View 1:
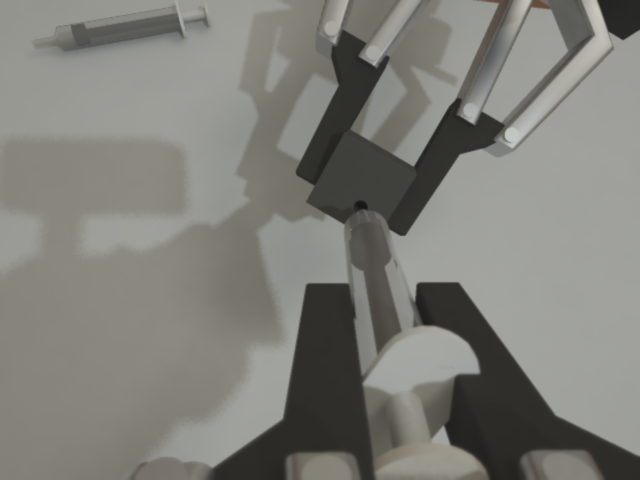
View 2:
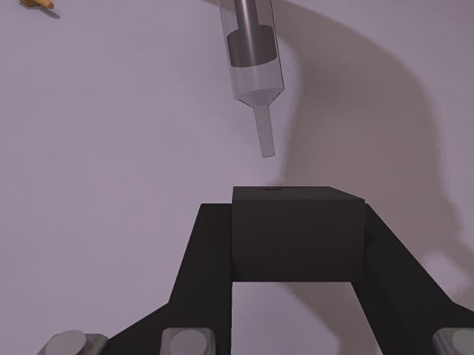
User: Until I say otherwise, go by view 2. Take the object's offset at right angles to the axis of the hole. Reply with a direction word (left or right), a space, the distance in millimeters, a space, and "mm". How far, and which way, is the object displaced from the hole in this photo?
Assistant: left 1 mm
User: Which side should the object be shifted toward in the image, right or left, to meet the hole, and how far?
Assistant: Right, 1 mm
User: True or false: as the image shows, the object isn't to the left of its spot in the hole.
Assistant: False
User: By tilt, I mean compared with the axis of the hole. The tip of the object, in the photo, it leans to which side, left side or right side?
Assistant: right
